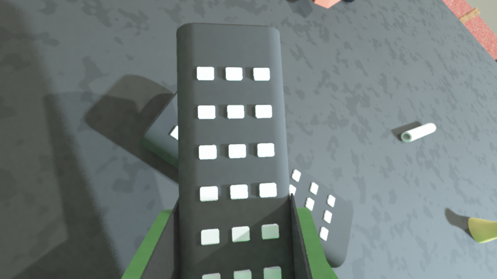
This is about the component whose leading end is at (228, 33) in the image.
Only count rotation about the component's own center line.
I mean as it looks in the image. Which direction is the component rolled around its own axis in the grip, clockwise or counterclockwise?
Clockwise

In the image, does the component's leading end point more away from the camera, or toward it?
Away
